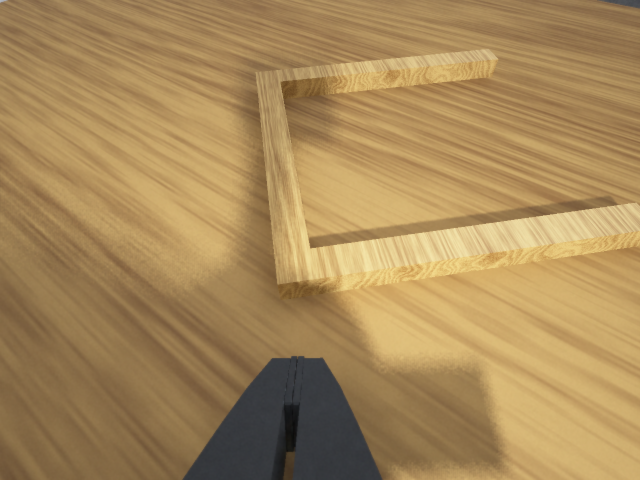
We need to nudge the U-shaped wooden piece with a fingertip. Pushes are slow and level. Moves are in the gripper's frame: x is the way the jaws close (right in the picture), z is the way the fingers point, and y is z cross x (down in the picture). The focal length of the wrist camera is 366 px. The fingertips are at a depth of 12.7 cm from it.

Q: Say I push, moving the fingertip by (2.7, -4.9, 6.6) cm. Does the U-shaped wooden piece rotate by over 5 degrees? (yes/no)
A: no

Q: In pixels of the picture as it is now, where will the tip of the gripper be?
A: (359, 203)

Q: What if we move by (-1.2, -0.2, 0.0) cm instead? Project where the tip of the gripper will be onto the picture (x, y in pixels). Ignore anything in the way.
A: (263, 372)

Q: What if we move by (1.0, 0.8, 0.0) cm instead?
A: (326, 396)

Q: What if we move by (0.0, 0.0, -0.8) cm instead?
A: (296, 392)

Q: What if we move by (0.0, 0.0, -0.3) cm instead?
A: (298, 382)
